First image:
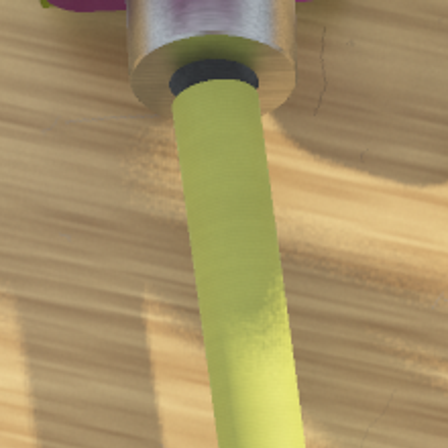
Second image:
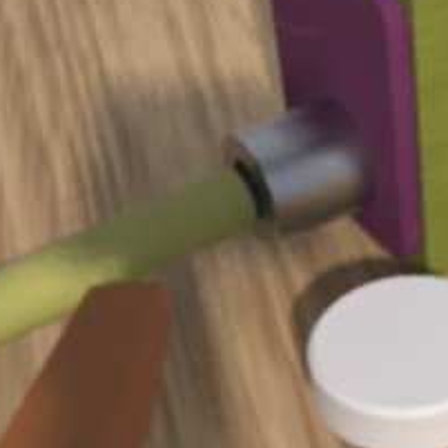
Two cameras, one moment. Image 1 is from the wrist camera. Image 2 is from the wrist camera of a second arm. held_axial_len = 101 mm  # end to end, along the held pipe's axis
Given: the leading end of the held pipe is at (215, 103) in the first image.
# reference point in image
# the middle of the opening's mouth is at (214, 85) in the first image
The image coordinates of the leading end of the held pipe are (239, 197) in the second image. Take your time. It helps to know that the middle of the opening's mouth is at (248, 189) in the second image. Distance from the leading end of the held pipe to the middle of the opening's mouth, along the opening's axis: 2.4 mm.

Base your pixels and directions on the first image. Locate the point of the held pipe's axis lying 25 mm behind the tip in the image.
(236, 256)
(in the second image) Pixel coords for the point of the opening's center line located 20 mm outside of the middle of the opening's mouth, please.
(162, 221)
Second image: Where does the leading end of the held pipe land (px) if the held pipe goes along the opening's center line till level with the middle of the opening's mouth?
(249, 194)
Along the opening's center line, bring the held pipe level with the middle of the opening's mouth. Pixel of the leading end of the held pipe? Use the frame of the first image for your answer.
(214, 88)
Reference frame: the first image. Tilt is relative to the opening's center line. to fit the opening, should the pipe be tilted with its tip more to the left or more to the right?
right
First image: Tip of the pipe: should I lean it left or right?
Right.
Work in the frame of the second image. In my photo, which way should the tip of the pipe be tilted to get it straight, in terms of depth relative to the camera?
Toward the camera
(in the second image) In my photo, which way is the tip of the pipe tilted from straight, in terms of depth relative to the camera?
Away from the camera
